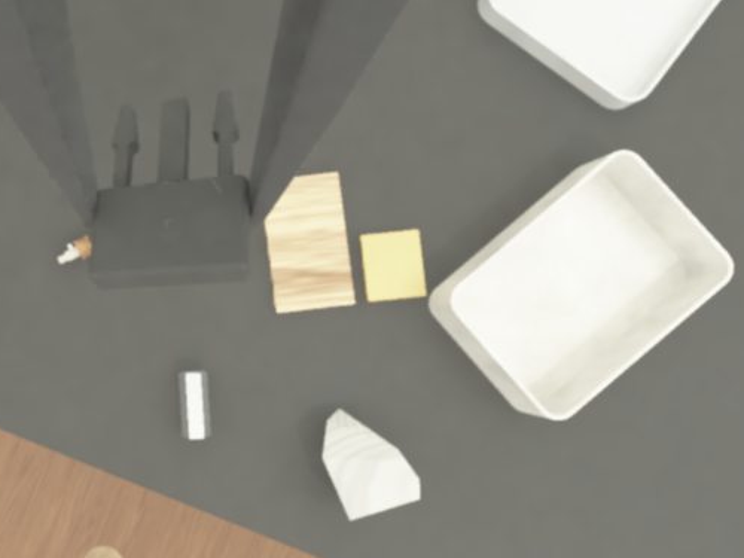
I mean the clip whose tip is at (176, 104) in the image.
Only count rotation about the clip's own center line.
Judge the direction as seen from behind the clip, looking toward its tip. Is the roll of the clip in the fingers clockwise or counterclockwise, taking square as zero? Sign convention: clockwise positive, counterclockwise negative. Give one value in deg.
-12

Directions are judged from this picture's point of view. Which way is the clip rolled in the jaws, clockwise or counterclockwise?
Counterclockwise

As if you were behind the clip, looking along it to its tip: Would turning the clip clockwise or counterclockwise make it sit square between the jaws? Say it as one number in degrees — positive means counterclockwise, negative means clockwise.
-12
